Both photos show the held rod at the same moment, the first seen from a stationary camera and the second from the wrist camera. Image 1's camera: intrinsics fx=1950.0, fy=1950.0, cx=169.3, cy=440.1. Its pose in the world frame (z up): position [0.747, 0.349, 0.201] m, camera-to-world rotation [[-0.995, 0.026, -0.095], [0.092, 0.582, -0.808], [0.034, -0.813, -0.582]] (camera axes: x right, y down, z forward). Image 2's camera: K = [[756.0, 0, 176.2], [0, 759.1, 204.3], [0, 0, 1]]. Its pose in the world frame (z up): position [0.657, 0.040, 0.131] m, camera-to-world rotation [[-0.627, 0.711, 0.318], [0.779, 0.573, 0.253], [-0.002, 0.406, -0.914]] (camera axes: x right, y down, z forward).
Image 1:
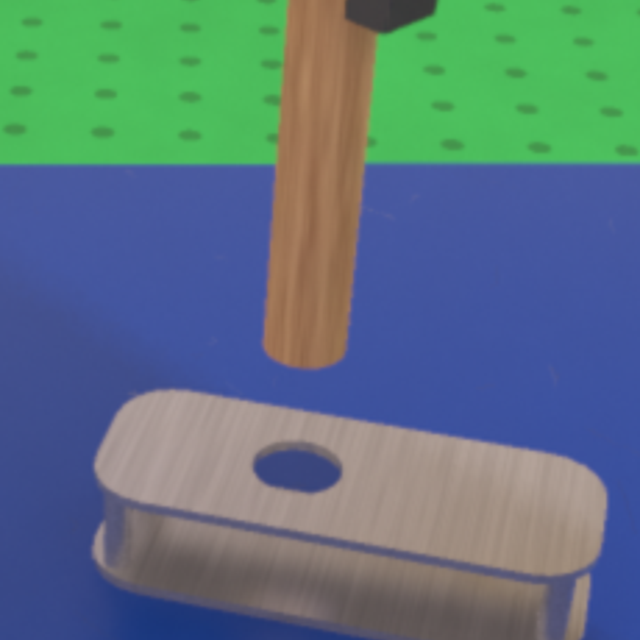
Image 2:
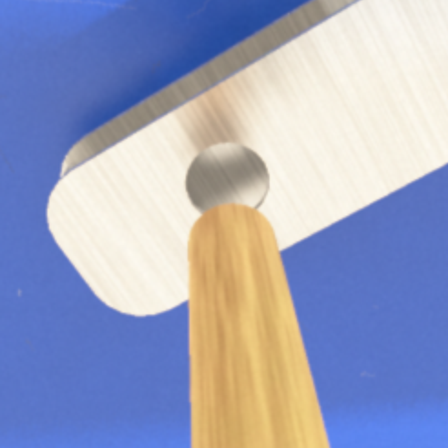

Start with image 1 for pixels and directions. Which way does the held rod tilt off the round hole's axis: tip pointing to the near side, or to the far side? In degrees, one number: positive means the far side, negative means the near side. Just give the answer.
0
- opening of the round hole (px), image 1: (297, 467)
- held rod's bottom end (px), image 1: (304, 345)
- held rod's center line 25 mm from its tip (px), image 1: (316, 213)
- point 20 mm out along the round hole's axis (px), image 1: (306, 370)
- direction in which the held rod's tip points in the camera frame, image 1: [-0.03, 0.81, 0.58]
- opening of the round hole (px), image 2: (227, 183)
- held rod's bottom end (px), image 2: (231, 243)
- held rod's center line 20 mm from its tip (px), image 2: (241, 312)
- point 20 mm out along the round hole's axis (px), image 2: (234, 230)
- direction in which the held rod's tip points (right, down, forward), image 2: [0.00, -0.41, 0.91]
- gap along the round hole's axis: 2.46 cm
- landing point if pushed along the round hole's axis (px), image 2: (223, 183)
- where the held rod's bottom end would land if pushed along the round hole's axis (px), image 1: (294, 465)
